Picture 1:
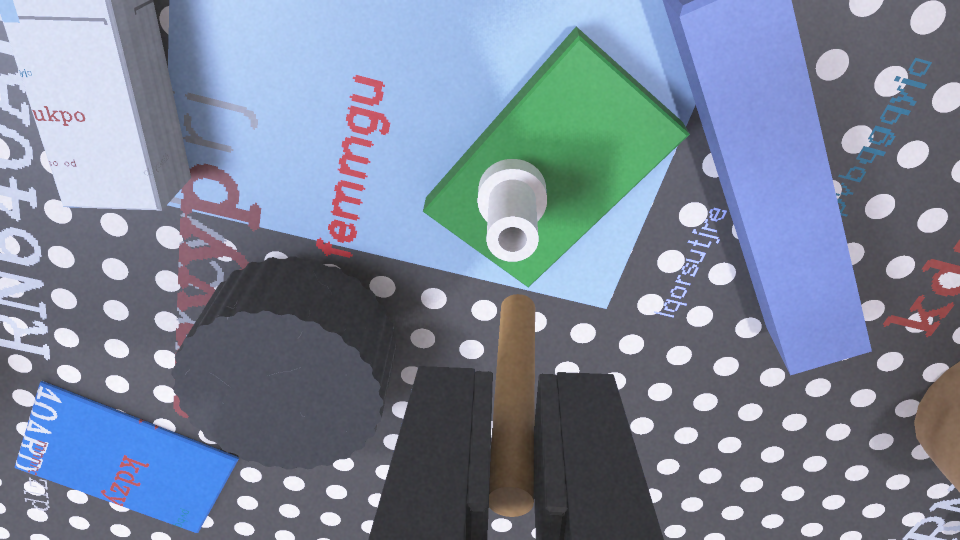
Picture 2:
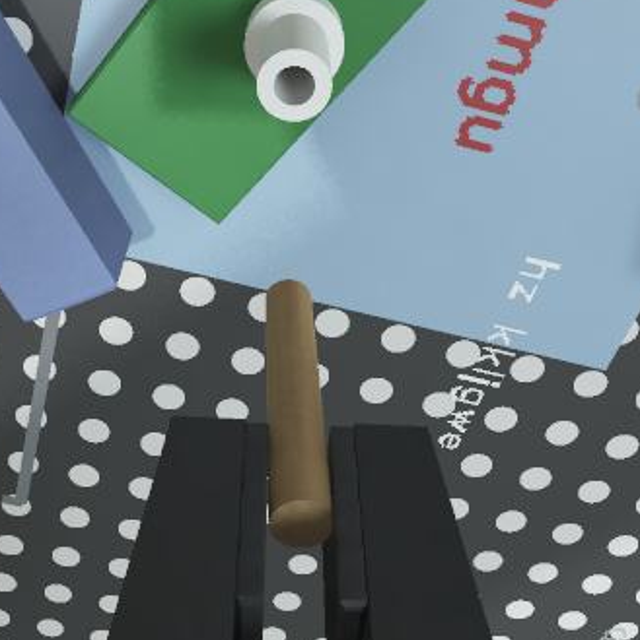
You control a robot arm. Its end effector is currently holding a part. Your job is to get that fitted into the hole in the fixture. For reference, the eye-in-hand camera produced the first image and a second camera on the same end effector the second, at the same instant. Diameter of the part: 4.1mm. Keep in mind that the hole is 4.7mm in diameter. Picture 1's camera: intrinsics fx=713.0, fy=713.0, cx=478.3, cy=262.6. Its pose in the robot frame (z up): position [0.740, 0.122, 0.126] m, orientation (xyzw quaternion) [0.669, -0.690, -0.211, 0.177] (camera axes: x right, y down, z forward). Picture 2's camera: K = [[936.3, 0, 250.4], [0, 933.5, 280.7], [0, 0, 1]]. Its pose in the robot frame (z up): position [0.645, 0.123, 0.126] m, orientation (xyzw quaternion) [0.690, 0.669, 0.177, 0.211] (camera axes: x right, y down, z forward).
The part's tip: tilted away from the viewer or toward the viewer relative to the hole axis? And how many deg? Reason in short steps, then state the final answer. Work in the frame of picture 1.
If it were straight, the part would be seen about 35° from end-on
It's seen about 38° from end-on
Its rear end leans 38 - 35 = 3° away from the viewer, so its tip points toward the viewer
Answer: toward, 3°

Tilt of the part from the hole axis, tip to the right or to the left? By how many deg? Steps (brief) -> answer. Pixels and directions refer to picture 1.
Tip at (518, 307)
20 mm back along its center line: (513, 434)
If it were straight, that would be at (520, 428)
The difference has a component of 7.1 px to the left
At about 10.38 px/mm, that's 7.1 / 10.38 = 0.7 mm
Its rear end leans asin(0.7 / 20) = 2° that way, so its tip points to the right
Answer: right, 2°

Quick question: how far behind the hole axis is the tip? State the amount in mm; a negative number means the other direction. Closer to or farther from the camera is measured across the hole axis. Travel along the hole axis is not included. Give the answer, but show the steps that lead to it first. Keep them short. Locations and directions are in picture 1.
Picture 1: tip at (518, 307), hole at (512, 239)
Picture 2: tip at (288, 299), hole at (294, 86)
Let g be the gap along the axis, d the offset away from picture 1's camera, and s the offset to the right in picture 1
s ≈ 0.7 mm
In picture 1 it looks 8.2 mm out along the axis: 0.5 g + 0.87 d - 0.01 s = 8.2
In picture 2 it looks 18.6 mm out along the axis: 0.34 g - 0.94 d + 0.01 s = 18.6
Solving: g = 31.2 mm, d = -8.5 mm
Answer: -8.5

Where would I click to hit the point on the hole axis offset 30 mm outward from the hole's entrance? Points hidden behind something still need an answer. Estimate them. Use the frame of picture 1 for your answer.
(513, 357)

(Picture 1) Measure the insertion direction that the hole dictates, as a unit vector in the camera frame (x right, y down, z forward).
[0.04, -0.53, 0.85]

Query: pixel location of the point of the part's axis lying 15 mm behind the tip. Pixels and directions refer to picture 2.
(294, 401)

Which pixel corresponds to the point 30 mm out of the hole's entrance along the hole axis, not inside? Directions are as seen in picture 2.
(295, 209)

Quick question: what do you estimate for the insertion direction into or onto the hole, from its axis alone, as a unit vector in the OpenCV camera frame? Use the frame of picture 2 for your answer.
[0.04, -0.53, 0.85]

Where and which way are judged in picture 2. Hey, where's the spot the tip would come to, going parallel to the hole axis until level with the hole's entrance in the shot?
(289, 155)

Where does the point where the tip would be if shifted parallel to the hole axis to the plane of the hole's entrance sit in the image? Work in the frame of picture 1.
(516, 192)
